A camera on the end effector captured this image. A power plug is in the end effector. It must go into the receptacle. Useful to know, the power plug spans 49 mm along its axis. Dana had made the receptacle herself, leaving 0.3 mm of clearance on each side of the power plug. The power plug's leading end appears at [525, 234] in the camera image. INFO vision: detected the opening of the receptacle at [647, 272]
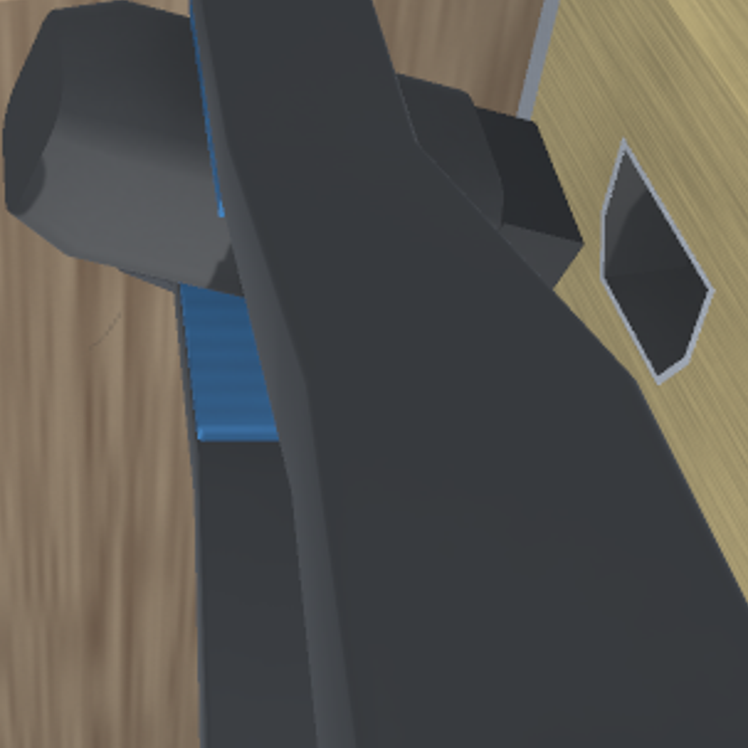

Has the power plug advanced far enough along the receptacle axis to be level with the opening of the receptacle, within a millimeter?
no

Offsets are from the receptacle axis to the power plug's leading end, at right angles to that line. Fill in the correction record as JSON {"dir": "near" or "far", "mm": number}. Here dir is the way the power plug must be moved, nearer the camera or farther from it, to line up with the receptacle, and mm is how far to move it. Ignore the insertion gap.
{"dir": "near", "mm": 7}
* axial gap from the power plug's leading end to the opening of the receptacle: 8 mm
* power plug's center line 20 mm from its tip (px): [330, 185]
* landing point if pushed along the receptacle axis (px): [605, 225]

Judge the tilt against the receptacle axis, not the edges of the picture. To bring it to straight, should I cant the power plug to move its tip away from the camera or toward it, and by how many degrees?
Tip toward the camera, 9°

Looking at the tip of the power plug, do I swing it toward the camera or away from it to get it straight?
Toward

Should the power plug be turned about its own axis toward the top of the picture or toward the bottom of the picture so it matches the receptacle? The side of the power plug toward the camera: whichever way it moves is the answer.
down

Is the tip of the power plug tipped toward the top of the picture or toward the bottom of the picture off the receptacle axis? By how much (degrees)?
19° down
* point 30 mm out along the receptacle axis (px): [323, 312]
